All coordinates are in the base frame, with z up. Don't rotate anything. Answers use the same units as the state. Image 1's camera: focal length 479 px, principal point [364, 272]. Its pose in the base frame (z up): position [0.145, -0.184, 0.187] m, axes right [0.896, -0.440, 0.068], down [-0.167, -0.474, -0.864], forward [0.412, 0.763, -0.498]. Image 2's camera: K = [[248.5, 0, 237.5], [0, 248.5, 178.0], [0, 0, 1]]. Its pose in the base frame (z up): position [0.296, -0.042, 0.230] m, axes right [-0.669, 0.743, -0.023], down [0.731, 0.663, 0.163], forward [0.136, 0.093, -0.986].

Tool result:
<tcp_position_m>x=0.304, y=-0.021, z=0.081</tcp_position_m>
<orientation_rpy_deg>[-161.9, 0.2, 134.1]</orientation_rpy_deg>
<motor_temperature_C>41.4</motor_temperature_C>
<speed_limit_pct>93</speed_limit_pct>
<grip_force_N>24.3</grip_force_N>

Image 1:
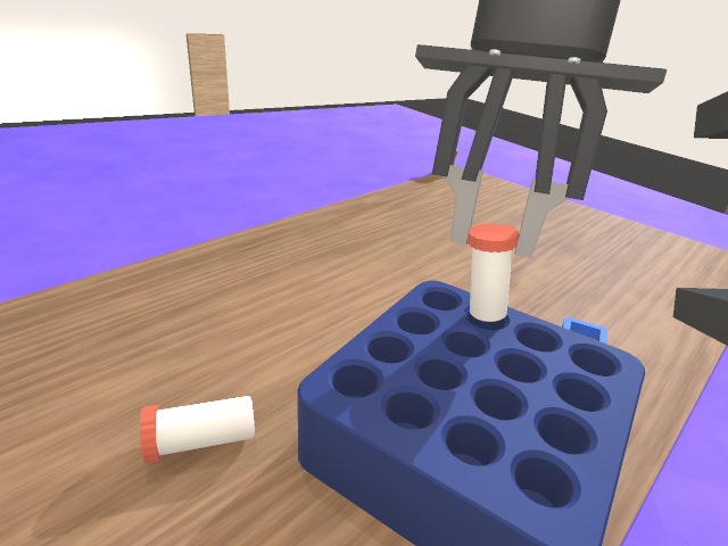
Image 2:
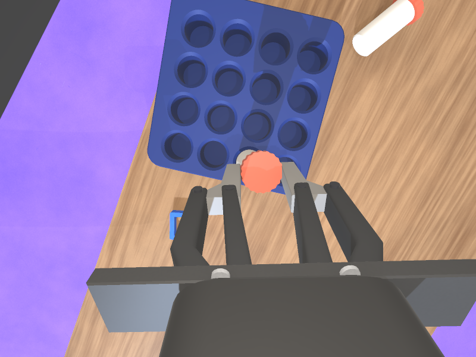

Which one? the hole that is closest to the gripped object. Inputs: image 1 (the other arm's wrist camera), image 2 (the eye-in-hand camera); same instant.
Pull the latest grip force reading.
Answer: 24.3 N
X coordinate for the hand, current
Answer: 0.304 m
